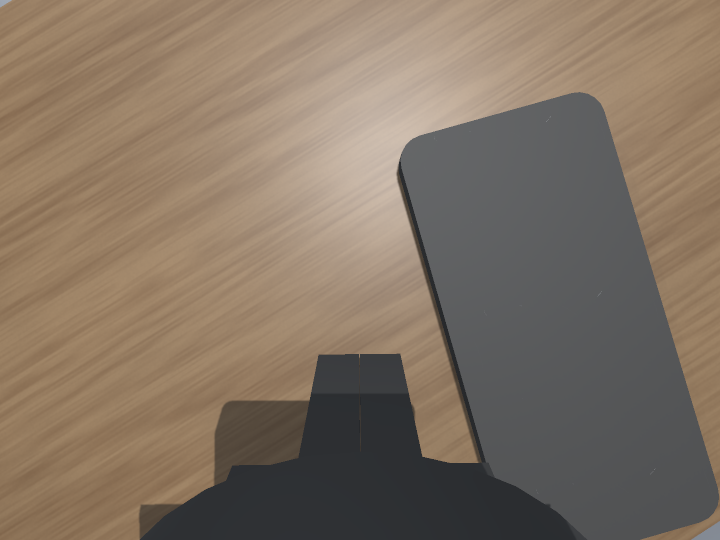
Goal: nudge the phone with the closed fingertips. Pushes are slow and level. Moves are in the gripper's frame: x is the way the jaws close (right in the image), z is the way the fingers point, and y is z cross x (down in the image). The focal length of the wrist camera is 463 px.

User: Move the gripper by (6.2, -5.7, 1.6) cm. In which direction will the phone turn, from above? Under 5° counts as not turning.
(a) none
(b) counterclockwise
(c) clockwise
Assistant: c

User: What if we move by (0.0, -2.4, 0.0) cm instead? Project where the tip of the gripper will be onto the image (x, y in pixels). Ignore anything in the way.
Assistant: (359, 308)

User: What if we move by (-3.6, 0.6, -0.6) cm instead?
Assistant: (242, 407)

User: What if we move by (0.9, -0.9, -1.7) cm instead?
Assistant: (391, 378)
